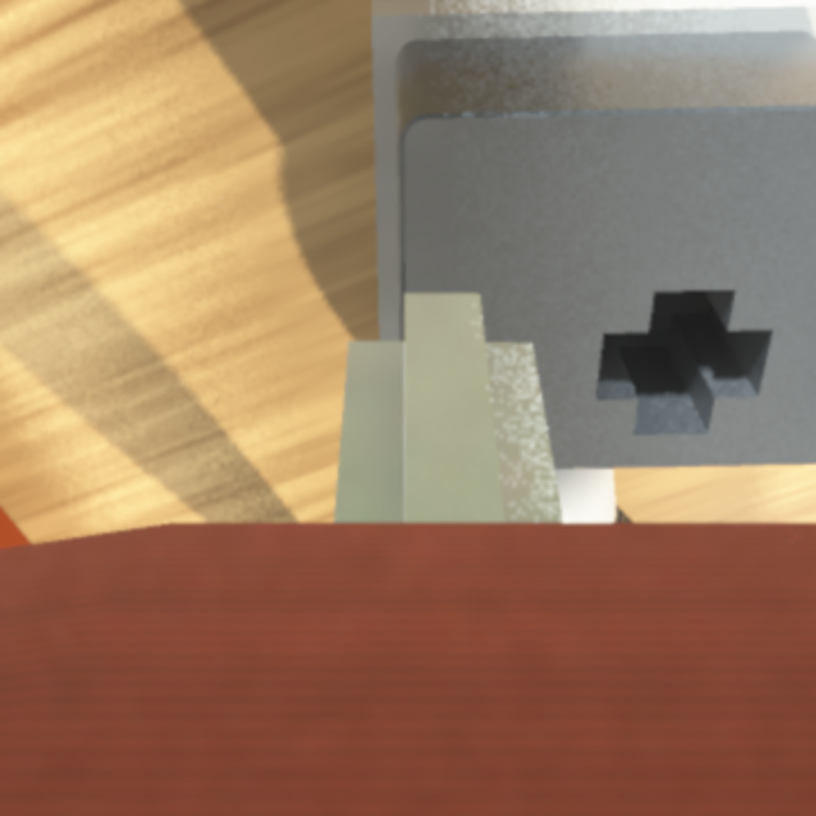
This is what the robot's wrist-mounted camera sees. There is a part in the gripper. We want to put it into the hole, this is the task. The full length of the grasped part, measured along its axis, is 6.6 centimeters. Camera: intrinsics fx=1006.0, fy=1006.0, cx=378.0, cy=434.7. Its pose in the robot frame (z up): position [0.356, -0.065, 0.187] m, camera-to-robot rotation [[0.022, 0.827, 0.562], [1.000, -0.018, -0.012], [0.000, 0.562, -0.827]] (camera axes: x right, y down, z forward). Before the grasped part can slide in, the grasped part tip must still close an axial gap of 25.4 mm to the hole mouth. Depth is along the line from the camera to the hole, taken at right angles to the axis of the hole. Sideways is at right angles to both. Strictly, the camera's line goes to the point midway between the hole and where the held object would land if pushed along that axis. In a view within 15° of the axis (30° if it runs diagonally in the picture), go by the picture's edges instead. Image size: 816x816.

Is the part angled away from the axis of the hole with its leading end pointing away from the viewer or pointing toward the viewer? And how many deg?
toward, 4°

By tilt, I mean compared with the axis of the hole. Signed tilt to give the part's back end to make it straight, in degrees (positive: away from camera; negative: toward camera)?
-4°

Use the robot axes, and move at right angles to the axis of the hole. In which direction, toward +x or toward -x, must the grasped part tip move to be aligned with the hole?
+x

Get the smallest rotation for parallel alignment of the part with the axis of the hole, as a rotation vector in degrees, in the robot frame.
[-1, -4, 0]

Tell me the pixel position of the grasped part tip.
(438, 371)

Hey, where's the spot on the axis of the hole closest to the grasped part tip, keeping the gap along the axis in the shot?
(730, 464)

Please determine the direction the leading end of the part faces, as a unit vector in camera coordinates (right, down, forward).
[0.02, -0.62, 0.78]

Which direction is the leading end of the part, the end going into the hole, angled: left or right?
right

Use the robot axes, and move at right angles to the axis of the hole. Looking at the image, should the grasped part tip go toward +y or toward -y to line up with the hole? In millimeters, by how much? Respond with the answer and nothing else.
+y, 38.2 mm

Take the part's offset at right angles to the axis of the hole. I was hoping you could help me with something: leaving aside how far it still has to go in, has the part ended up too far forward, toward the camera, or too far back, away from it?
forward

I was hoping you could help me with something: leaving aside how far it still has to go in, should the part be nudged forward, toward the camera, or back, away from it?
back

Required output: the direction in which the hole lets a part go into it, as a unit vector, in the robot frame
[0.00, 0.00, -1.00]

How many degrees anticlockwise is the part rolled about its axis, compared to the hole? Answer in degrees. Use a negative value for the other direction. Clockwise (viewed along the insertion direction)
-1

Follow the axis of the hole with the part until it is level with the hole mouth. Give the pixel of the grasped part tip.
(430, 281)

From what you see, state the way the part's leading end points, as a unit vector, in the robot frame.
[-0.08, 0.02, -1.00]

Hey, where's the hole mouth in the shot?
(682, 365)
